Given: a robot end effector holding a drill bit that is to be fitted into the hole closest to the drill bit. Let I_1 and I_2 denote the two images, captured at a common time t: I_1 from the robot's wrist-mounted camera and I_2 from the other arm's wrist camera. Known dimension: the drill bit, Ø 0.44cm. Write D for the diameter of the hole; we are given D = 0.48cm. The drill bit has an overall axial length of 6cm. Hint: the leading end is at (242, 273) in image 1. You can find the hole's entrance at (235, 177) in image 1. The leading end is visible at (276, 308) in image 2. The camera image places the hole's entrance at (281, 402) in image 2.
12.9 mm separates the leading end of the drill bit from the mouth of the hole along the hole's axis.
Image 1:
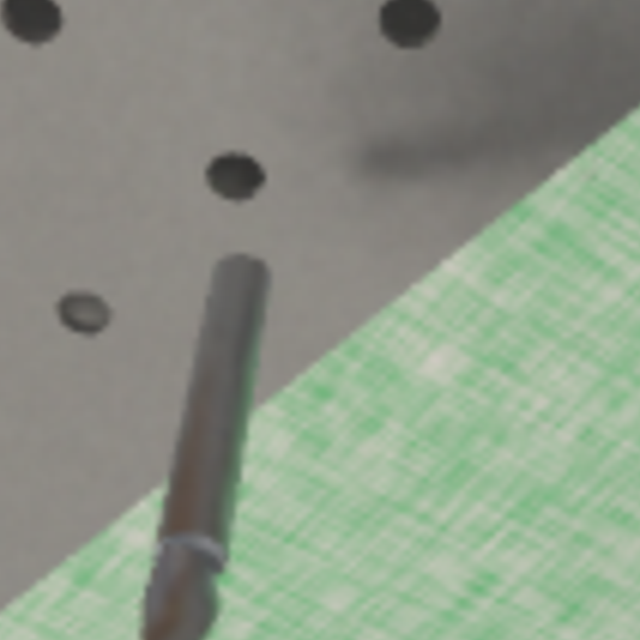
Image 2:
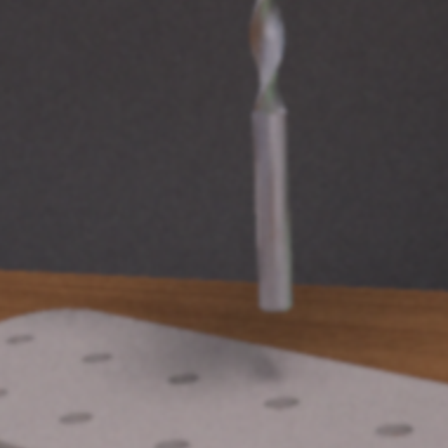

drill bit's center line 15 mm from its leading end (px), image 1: (215, 418)
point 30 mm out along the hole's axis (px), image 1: (165, 433)
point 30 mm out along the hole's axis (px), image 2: (265, 188)
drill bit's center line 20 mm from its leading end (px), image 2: (271, 161)
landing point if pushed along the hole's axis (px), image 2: (282, 397)
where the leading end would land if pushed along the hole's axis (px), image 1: (265, 178)

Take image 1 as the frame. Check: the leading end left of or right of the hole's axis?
right

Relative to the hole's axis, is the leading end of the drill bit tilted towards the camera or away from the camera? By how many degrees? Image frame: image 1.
2° towards

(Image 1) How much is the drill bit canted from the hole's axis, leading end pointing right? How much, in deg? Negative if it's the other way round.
-2

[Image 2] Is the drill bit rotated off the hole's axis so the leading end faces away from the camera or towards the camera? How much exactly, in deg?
2° towards
